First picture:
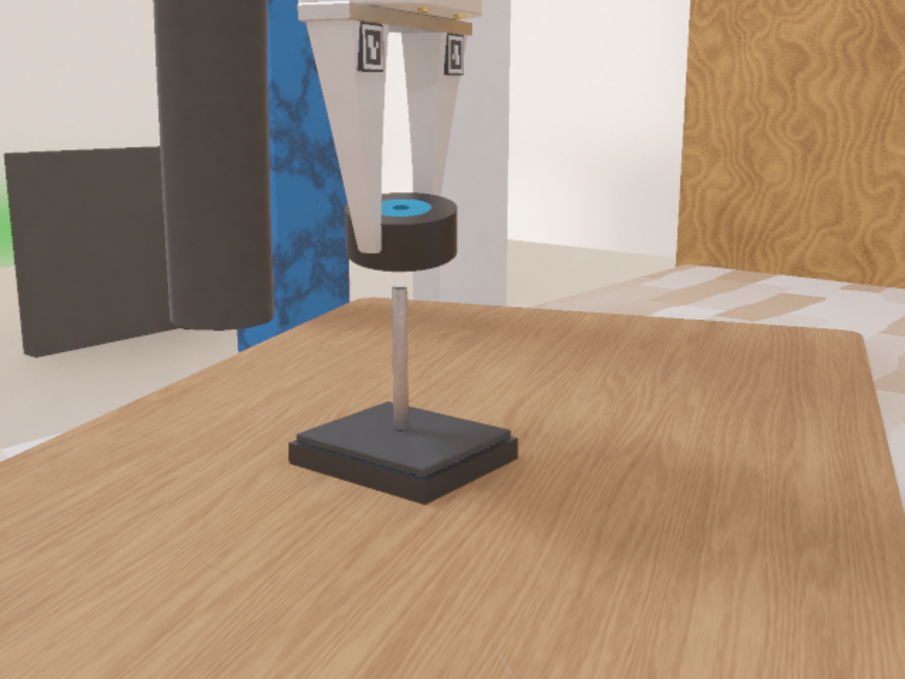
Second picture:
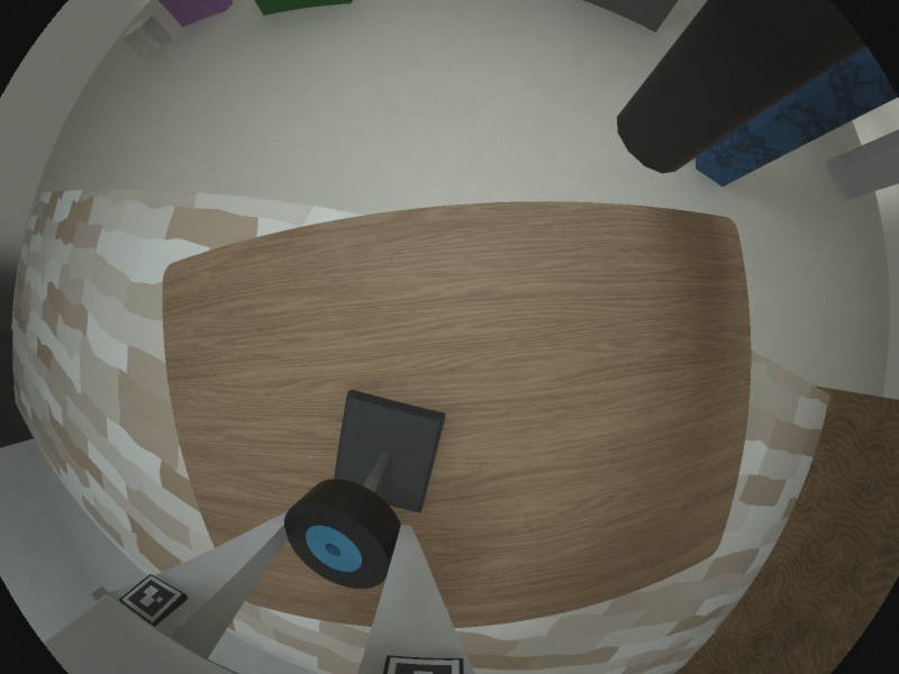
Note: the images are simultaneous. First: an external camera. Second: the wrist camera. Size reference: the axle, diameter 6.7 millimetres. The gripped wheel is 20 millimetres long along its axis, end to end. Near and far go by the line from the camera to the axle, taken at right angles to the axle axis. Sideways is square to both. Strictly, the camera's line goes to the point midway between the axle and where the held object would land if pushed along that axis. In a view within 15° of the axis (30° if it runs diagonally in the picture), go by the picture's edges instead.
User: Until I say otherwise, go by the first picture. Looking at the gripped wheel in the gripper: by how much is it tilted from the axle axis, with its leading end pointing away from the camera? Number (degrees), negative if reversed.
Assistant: 10
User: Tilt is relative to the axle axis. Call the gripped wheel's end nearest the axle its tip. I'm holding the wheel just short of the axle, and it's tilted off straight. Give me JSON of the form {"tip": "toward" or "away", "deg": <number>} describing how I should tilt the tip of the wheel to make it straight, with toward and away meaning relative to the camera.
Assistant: {"tip": "toward", "deg": 10}
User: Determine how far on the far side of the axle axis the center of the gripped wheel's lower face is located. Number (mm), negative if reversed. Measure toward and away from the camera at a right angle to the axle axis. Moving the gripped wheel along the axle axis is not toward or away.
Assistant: -0.7
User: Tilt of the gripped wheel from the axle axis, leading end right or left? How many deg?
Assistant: 1° right
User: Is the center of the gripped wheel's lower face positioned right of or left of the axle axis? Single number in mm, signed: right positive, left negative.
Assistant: 1.1
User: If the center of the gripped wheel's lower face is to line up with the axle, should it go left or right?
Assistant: Left
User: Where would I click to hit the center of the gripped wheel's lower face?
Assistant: [402, 253]
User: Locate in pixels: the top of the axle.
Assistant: [399, 285]
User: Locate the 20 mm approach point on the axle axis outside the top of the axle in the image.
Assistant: [399, 238]
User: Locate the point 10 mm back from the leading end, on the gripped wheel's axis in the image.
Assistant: [401, 230]
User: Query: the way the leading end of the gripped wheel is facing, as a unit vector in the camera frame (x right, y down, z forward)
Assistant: [0.00, 0.91, 0.41]
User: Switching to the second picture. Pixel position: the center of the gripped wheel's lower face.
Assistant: [353, 522]
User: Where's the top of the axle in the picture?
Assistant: [360, 504]
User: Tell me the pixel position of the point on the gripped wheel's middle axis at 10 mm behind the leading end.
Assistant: [343, 535]
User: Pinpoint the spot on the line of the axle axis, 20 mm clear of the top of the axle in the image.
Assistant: [349, 527]
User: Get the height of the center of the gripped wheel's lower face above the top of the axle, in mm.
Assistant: 13.7
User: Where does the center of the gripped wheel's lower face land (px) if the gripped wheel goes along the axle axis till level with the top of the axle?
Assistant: [361, 507]
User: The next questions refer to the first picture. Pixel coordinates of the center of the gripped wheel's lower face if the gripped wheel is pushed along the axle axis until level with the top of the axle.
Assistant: [402, 286]
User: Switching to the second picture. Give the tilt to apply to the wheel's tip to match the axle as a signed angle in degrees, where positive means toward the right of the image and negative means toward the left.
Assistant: -7°
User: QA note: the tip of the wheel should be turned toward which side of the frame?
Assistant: Left
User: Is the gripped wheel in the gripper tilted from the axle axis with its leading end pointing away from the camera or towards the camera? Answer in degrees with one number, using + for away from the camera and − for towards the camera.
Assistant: -8
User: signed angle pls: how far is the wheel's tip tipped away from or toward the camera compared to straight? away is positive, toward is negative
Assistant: -8°
